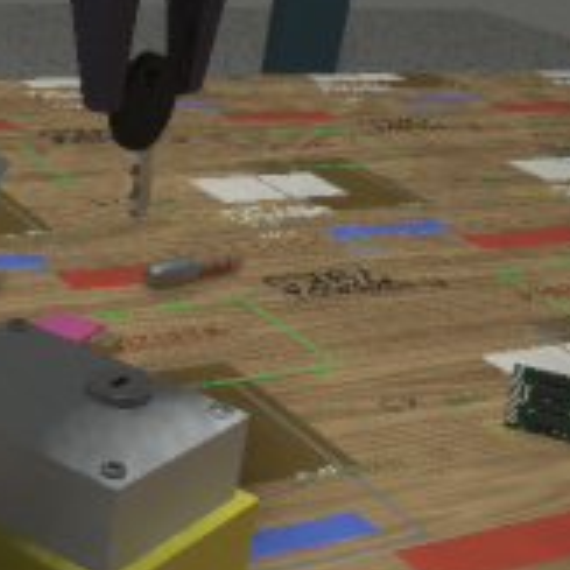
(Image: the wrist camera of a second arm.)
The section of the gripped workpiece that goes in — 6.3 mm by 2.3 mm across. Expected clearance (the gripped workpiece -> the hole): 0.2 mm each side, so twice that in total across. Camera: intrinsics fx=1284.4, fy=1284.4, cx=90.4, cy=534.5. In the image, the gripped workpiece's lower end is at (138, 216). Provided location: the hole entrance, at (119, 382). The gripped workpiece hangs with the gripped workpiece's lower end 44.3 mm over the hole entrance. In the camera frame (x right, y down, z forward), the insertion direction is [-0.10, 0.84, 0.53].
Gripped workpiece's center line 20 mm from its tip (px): (142, 139)
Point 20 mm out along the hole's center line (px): (128, 310)
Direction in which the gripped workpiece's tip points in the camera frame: [-0.02, 0.71, 0.70]
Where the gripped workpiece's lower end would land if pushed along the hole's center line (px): (117, 382)
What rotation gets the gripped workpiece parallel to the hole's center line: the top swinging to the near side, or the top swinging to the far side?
Far side
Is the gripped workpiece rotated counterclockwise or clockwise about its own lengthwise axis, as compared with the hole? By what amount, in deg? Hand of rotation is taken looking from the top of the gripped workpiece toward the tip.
Unclear from this view: probably between 29 degrees clockwise and 33 degrees counterclockwise. A closer look or another angle would help.
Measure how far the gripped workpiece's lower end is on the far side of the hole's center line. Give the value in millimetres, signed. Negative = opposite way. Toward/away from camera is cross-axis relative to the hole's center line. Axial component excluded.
-0.2
